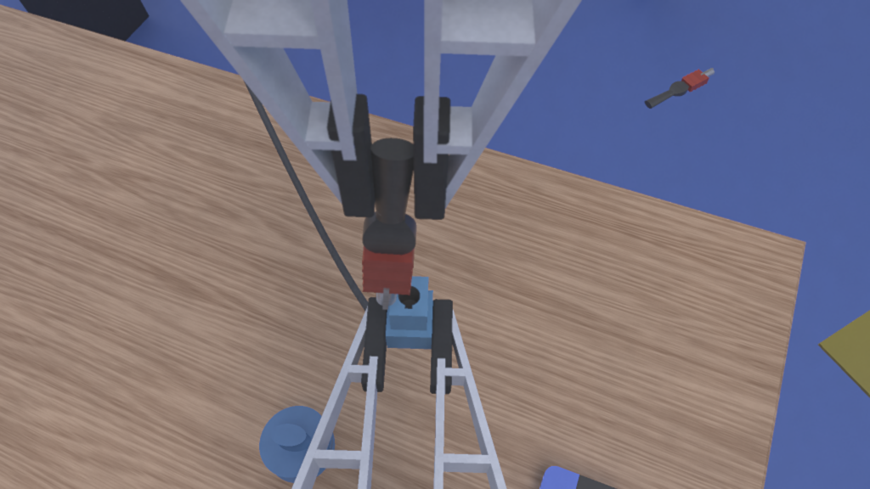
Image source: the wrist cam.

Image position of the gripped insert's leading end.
(386, 297)

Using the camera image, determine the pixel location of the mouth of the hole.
(409, 295)

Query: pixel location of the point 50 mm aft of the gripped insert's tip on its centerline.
(391, 194)

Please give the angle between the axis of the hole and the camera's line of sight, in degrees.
25°

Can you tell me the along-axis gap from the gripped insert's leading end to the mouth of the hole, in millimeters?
7.3 mm

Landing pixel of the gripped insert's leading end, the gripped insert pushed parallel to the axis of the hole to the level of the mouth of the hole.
(387, 308)

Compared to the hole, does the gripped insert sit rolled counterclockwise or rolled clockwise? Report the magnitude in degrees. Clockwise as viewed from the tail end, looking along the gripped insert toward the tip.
0°

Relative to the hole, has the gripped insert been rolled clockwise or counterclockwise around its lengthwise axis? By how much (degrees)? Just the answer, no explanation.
0°

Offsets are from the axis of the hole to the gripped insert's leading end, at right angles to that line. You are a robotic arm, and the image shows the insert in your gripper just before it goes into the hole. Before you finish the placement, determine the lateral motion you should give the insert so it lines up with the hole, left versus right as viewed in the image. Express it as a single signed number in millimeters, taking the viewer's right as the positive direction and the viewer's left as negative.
+6.4 mm

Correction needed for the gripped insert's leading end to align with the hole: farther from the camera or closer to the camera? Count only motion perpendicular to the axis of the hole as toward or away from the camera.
Farther

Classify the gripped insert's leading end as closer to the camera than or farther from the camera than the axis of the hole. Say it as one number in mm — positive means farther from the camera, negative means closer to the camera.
-3.4

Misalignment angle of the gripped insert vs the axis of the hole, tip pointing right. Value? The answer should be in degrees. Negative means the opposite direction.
-4
